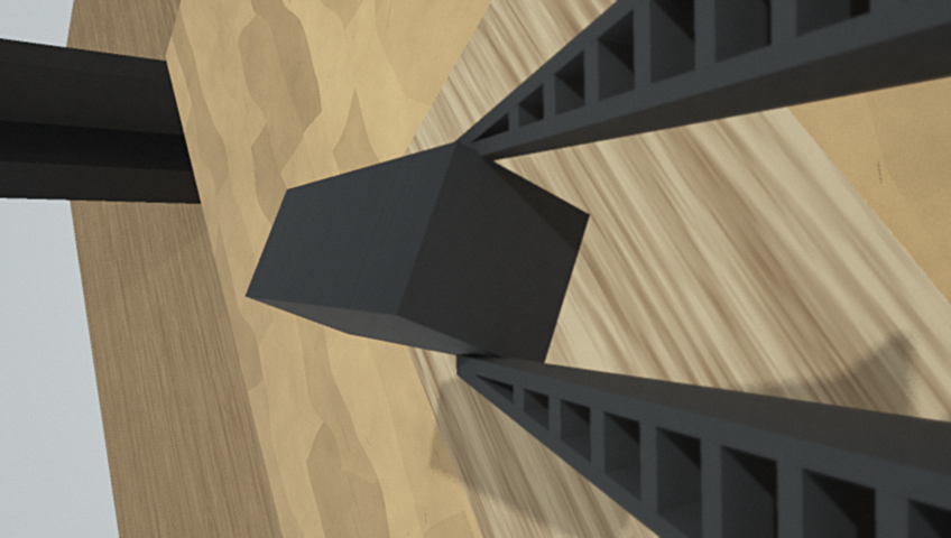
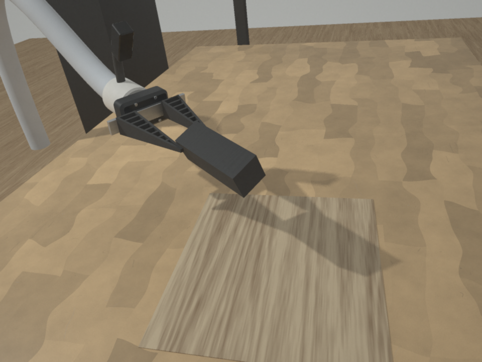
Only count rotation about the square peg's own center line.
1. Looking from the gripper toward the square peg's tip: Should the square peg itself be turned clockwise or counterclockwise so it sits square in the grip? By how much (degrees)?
23 deg counterclockwise

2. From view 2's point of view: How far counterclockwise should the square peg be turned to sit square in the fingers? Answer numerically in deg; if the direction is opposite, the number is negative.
-23
